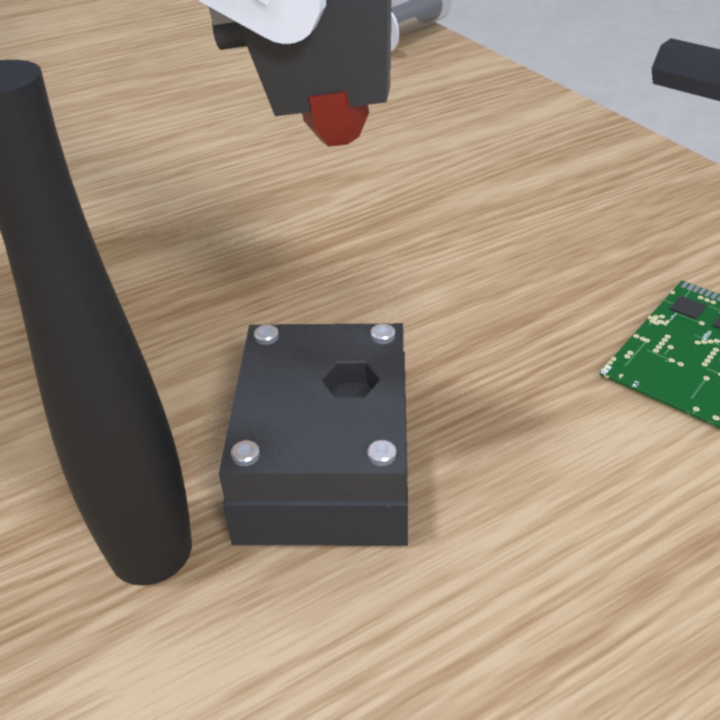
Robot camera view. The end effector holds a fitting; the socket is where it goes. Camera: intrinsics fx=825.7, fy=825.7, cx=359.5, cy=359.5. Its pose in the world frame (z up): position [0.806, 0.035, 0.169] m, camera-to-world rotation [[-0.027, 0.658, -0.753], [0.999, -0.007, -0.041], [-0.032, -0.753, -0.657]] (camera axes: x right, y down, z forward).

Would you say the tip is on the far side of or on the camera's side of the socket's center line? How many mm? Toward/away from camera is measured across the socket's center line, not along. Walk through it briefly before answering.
Tip at [340, 139], socket at [350, 378]
Gap along the axis ≈ 68.5 mm
Pushed straight in, it lands at [353, 395]
Its miss has a component of 16.7 px towards the camera
Scale that way ≈ 2.71 px/mm
Offset = 16.7 / 2.71 = 6.2 mm
So: 6.2 mm to the camera's side

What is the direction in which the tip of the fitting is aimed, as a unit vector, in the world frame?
[0.10, 0.13, -0.99]

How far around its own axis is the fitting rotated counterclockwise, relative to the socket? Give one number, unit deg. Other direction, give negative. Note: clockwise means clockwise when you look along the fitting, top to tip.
-4

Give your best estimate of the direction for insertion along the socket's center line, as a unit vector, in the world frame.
[0.00, 0.00, -1.00]

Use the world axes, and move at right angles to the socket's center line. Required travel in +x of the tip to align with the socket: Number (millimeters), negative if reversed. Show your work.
Move right ≈ -0.5 mm, along [-0.07, 1.00, 0.00]
Move away from the camera ≈ 6.2 mm, along [-1.00, -0.07, 0.00]
x: -0.5 × -0.07 + 6.2 × -1.0 = -6.2 mm
So: -6.2

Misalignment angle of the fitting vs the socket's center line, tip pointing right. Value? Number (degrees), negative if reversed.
+7

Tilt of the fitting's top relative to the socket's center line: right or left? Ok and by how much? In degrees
7 degrees left

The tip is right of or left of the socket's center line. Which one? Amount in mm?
0.5 mm right

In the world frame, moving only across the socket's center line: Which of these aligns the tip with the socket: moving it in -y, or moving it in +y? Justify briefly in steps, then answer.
Move right ≈ -0.5 mm, along [-0.07, 1.00, 0.00]
Move away from the camera ≈ 6.2 mm, along [-1.00, -0.07, 0.00]
y: -0.5 × 1.0 + 6.2 × -0.07 = -0.9 mm
So: -y

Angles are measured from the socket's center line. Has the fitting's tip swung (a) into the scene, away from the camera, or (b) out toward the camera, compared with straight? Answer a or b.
b

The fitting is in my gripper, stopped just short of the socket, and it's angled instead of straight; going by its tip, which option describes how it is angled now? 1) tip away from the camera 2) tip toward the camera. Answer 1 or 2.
2

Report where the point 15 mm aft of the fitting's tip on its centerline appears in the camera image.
[326, 61]

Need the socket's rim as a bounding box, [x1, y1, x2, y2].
[323, 361, 378, 395]

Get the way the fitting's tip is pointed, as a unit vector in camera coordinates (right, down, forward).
[0.16, 0.81, 0.56]

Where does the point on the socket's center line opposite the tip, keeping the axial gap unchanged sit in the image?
[337, 125]

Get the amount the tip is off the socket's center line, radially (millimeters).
6.2
